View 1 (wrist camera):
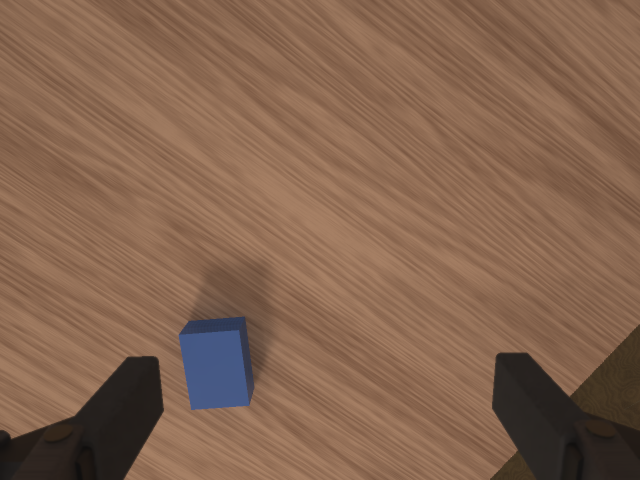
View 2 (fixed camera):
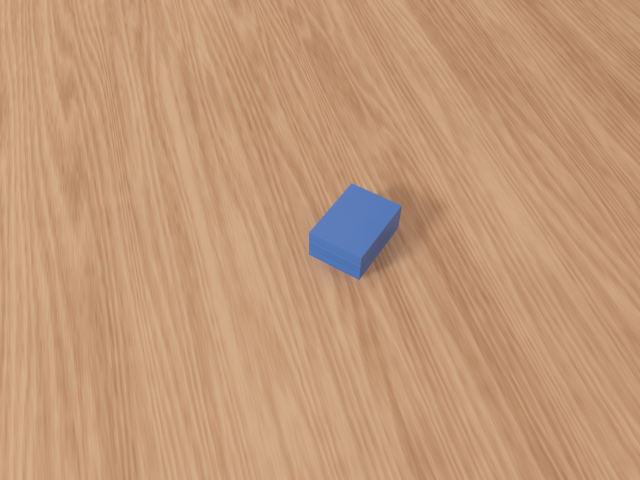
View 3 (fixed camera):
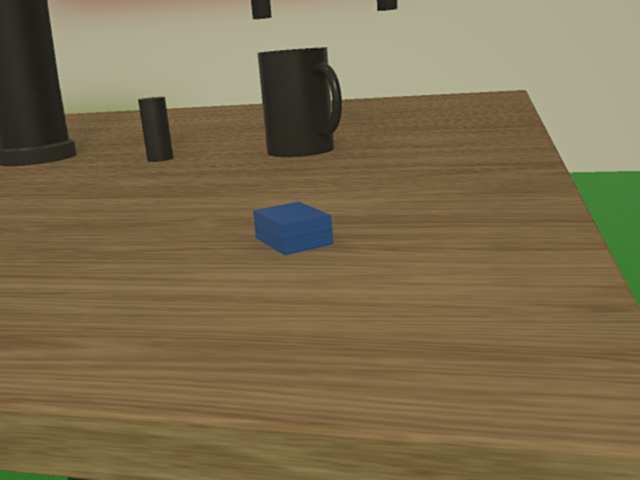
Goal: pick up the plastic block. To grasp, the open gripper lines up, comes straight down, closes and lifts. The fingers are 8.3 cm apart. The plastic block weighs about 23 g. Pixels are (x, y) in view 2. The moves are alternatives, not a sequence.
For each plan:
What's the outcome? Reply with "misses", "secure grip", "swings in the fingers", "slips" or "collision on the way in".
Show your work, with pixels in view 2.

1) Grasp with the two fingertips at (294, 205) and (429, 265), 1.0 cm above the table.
Way in: clear.
The fingers overlap it by 0.8 cm from their tips.
Width at the pads: 3.1 cm
Once gripped, the pads press on it head-on.
Weight: about 23 g
Center of mass: (355, 230), 0.3 cm horizontally from the middle of where it's gripped
The pads can hold that.
Answer: secure grip

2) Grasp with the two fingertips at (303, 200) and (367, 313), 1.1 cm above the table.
Way in: clear.
The fingers overlap it by 0.7 cm from their tips.
They meet a corner or a slope.
That's too steep for friction to hold.
Answer: slips

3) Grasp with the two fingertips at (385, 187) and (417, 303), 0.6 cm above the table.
Way in: clear.
The fingers overlap it by 1.2 cm from their tips.
They meet a corner or a slope.
That's too steep for friction to hold.
Answer: slips

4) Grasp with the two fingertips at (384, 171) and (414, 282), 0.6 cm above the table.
Way in: clear.
The fingers overlap it by 1.2 cm from their tips.
They meet a corner or a slope.
That's too steep for friction to hold.
Answer: slips

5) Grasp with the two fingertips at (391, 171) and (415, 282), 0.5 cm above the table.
Way in: clear.
The fingers overlap it by 1.4 cm from their tips.
They meet a corner or a slope.
That's too steep for friction to hold.
Answer: slips
